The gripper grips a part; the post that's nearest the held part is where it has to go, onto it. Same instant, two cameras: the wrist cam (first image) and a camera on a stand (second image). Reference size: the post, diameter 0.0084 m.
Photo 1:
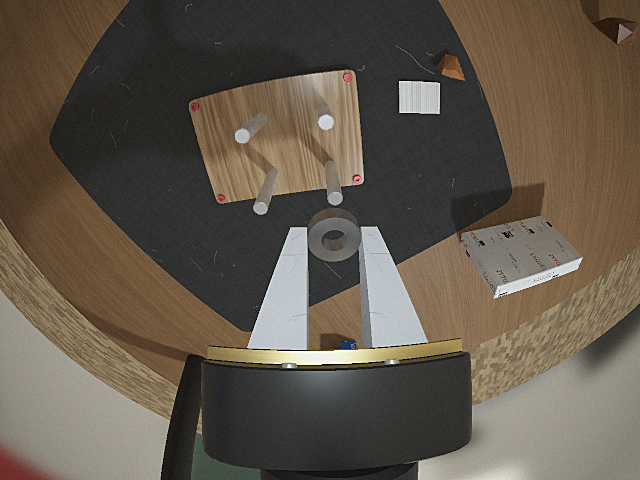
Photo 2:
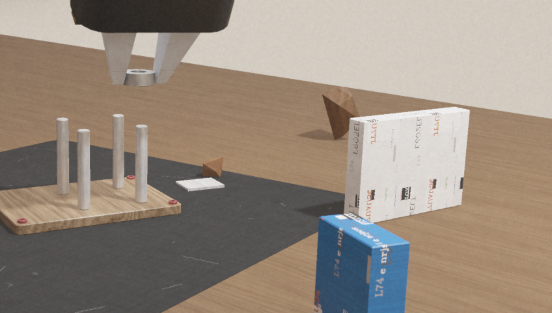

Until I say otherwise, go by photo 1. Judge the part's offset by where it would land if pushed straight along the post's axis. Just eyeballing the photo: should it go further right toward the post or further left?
It should go further right.
